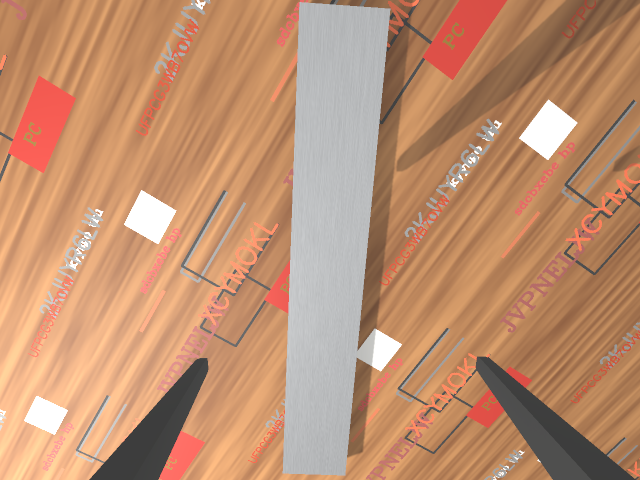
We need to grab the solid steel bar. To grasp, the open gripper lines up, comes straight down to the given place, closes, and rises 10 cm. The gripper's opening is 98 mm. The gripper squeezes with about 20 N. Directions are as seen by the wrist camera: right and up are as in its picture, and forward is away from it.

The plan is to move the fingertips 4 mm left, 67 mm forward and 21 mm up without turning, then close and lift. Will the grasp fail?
No

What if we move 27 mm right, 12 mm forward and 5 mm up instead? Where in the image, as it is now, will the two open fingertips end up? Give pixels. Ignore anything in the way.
(285, 340) and (528, 339)

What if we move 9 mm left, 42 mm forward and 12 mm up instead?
(219, 306) and (416, 305)
